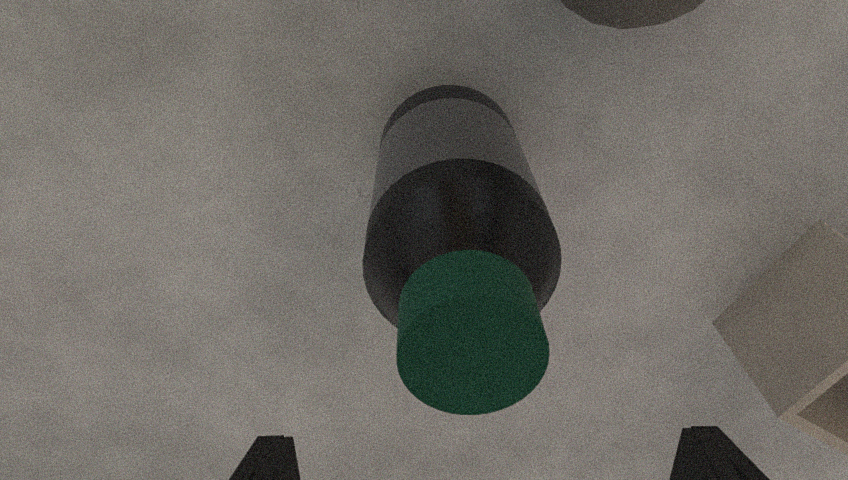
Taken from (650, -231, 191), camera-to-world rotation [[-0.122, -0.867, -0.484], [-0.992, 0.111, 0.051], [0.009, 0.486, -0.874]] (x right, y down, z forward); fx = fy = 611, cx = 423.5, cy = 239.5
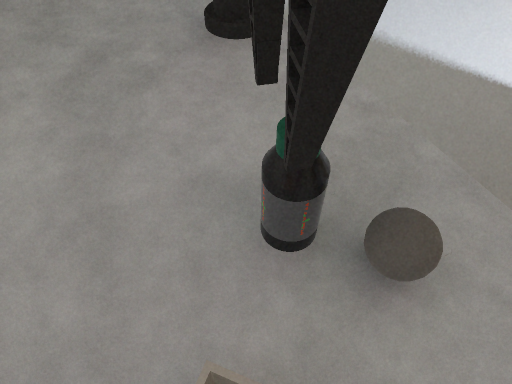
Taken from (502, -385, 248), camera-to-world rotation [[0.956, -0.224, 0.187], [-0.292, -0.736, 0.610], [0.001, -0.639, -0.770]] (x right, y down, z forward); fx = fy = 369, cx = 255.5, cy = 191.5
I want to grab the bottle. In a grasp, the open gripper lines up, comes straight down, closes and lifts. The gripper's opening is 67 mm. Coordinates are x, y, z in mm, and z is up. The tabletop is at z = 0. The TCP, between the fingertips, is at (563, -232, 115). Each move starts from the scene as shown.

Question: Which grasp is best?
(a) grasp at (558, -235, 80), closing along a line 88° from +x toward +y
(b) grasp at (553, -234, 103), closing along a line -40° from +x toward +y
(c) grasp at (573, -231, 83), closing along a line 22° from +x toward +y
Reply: (c)
